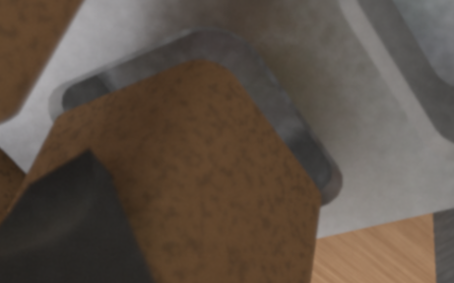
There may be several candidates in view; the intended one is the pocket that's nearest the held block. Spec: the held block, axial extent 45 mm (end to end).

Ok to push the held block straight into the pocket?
Yes. It's lined up and straight, so slide it straight in.
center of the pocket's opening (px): (191, 146)
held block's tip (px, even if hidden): (185, 162)
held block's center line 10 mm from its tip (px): (167, 216)
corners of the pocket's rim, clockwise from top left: (43, 102), (223, 24), (345, 193), (166, 238)
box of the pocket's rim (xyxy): [43, 24, 345, 238]
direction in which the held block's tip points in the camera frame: [0.26, -0.64, 0.72]
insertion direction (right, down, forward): [0.27, -0.64, 0.72]
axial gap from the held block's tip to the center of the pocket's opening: 2.9 mm
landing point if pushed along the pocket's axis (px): (189, 147)
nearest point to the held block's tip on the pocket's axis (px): (186, 161)
